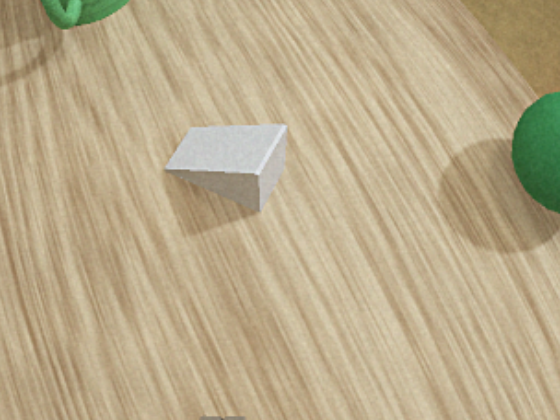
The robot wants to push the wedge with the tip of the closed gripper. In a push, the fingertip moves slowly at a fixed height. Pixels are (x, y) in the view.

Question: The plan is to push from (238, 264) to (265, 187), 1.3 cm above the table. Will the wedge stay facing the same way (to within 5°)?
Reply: No.

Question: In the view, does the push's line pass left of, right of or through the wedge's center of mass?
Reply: Right of it
